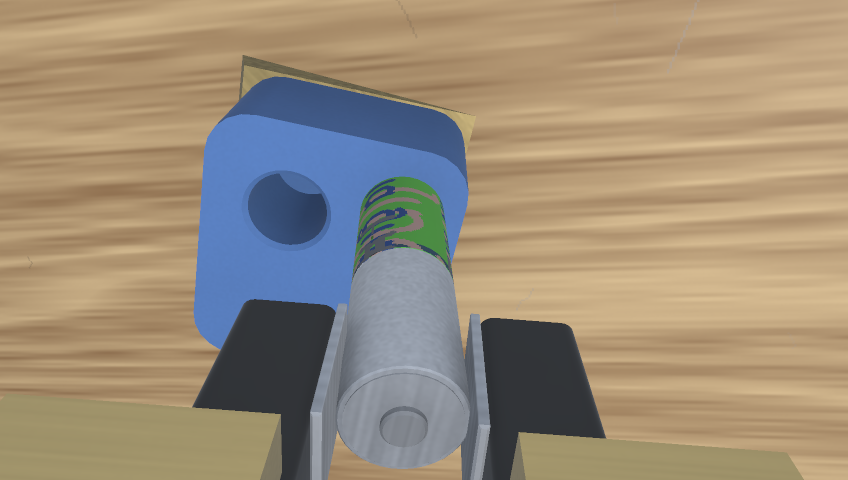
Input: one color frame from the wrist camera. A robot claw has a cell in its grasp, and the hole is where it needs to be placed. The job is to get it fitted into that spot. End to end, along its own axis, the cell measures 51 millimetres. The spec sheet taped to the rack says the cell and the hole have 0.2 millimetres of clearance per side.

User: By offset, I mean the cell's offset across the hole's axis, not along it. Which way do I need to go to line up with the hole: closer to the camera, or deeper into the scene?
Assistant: Deeper into the scene.
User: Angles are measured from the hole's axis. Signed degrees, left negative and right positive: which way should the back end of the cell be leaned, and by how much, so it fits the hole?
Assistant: -3.1°
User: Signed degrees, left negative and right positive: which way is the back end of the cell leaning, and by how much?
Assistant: +3.1°
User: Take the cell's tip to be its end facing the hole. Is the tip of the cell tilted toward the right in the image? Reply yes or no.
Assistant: no
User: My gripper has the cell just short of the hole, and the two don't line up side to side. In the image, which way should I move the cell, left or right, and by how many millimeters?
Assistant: Left, 20 mm
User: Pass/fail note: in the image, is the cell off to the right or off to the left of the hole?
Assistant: Off to the right
